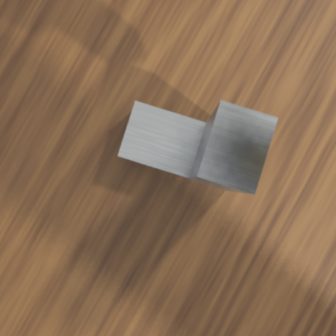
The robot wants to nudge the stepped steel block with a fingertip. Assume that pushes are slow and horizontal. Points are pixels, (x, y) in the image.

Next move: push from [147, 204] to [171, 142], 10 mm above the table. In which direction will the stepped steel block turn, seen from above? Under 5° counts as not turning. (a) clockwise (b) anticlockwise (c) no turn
a
